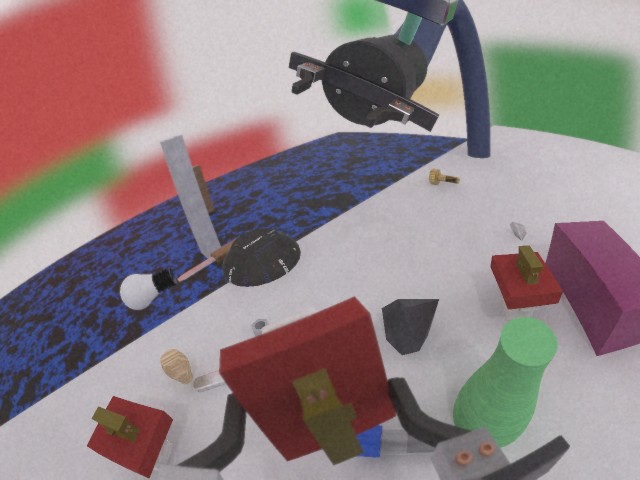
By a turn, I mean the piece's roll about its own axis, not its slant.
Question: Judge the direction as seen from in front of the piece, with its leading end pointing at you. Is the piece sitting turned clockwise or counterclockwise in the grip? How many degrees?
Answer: 16.4° clockwise
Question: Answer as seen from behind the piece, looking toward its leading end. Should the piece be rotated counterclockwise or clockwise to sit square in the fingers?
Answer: clockwise
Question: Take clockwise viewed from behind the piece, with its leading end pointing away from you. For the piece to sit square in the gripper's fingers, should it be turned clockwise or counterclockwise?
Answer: clockwise
